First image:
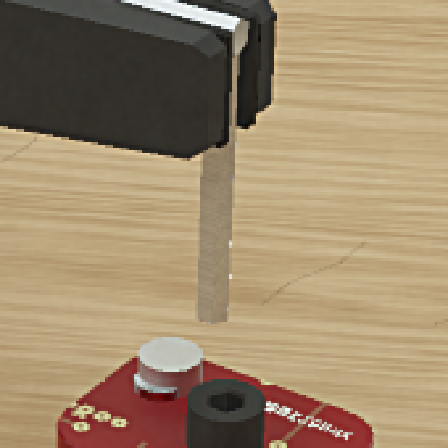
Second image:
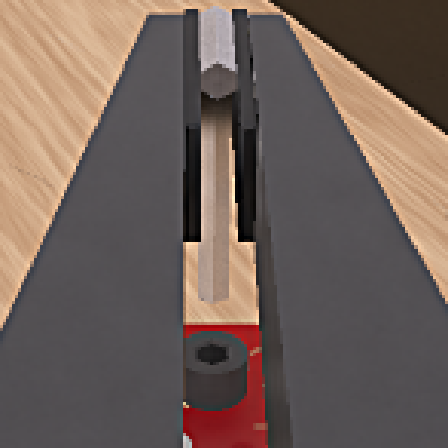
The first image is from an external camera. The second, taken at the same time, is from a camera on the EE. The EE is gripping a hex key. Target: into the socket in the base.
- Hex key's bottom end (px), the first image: [212, 316]
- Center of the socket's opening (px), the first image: [226, 400]
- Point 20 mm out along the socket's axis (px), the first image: [232, 247]
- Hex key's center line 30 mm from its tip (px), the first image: [221, 72]
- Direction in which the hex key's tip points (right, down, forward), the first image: [0.03, 0.83, 0.56]
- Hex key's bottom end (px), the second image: [212, 295]
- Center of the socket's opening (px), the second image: [212, 352]
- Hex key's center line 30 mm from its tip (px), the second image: [215, 68]
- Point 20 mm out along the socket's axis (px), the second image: [213, 216]
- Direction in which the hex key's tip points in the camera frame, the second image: [0.00, 0.91, 0.41]
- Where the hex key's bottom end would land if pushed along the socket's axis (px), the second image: [212, 363]
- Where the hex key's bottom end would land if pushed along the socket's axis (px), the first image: [209, 393]
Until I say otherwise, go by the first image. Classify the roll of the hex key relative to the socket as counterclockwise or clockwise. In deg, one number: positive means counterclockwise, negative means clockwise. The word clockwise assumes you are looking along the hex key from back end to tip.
0
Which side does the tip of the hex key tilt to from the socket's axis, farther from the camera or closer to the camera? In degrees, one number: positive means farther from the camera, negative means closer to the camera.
0
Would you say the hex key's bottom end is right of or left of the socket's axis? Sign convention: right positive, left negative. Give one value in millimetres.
-2
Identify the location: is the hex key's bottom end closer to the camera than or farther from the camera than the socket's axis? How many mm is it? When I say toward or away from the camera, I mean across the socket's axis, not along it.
Farther, 1 mm
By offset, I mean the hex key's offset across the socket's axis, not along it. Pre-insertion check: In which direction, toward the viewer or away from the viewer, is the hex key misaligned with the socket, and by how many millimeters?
Away from the viewer, 1 mm
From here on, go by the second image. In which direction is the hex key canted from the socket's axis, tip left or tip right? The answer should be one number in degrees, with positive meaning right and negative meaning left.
0
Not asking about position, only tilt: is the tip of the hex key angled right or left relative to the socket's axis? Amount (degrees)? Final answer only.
0°
